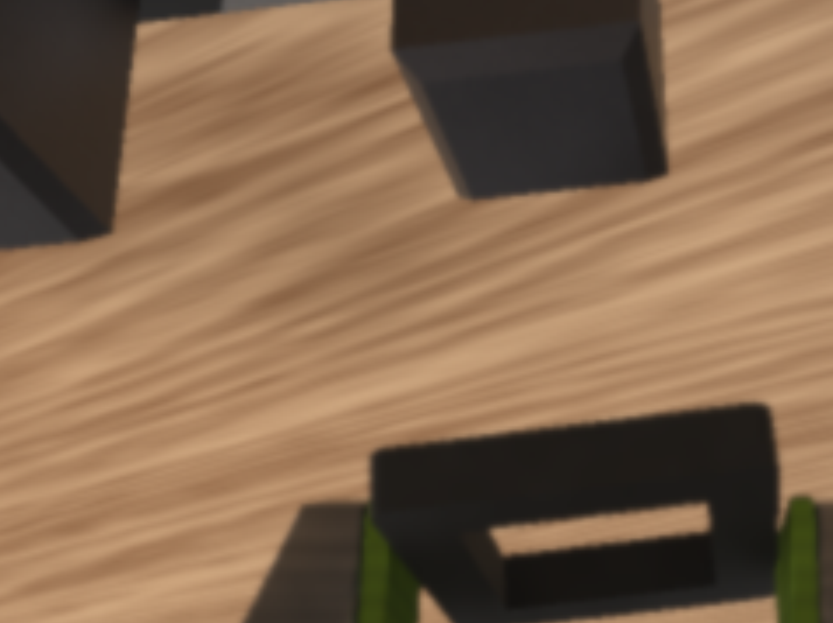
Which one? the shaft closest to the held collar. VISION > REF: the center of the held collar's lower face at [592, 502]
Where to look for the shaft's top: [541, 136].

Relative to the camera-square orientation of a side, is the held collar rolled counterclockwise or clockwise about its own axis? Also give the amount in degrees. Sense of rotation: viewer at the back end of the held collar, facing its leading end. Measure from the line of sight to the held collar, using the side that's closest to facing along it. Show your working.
Across its leading end, its midline runs from [417, 523] to [770, 481]
Square to the camera, that would run from [413, 517] to [769, 487]
So it's rolled about 5° counterclockwise
=> Counterclockwise, 5°

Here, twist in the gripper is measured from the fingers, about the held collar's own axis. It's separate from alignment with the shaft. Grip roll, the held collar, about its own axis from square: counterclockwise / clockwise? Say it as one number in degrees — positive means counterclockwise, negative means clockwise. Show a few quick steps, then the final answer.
Across its leading end, its midline runs from [417, 523] to [770, 481]
Square in the fingers, that would run from [414, 518] to [769, 486]
So it's rolled about 4° counterclockwise
=> 4

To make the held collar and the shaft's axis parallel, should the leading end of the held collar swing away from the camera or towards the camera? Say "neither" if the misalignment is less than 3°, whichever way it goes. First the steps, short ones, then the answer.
Leading end at [592, 502]
10 mm back along its center line: [601, 600]
If it were straight, that would be at [595, 601]
The difference has a component of 1.3 px towards the camera
At about 3.04 px/mm, that's 1.3 / 3.04 = 0.4 mm
Its back end leans asin(0.4 / 10) = 2° that way, so its leading end points away from the camera
=> neither

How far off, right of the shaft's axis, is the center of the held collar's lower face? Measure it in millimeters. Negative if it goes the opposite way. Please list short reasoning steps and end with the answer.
Leading end at [592, 502], shaft at [541, 136]
Gap along the axis ≈ 28.4 mm
Pushed straight on, it lands at [586, 247]
Its miss has a component of 43.2 px right
Scale that way ≈ 10.34 px/mm
Offset = 43.2 / 10.34 = 4.2 mm
=> 4.2

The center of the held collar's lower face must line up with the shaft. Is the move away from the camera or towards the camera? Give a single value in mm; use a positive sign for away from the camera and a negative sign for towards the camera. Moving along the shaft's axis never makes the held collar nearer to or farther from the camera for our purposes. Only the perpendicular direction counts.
-18.2

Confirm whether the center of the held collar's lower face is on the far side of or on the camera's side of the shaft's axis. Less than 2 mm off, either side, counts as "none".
Far side

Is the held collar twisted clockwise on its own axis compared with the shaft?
Yes

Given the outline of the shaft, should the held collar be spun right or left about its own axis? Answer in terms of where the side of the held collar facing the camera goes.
Left

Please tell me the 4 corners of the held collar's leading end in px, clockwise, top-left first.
[364, 447], [771, 397], [769, 544], [458, 581]

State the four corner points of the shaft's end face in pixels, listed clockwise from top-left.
[420, 83], [621, 60], [647, 182], [472, 200]

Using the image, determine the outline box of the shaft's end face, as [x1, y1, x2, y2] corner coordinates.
[420, 60, 647, 200]
